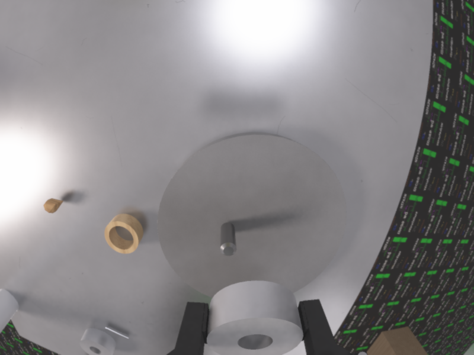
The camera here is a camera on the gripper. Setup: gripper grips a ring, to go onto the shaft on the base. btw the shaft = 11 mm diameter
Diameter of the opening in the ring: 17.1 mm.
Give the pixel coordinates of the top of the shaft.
(228, 250)
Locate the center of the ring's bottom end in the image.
(253, 307)
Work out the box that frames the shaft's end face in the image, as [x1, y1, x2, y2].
[223, 246, 233, 255]
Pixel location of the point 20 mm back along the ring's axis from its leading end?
(255, 339)
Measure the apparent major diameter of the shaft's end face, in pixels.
10 px
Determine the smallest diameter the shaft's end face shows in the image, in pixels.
9 px
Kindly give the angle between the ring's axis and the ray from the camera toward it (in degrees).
55 degrees
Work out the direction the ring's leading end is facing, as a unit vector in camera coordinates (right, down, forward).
[0.00, -0.41, 0.91]
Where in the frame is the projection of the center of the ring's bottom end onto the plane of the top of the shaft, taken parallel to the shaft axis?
(246, 260)
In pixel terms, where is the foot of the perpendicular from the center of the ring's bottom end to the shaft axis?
(230, 297)
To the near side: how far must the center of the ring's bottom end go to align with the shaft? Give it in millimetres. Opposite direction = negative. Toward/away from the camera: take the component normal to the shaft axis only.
+10
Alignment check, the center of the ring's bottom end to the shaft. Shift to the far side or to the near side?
Near side
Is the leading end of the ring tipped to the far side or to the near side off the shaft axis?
Near side
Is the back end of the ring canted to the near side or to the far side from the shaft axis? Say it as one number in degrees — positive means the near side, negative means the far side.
-8
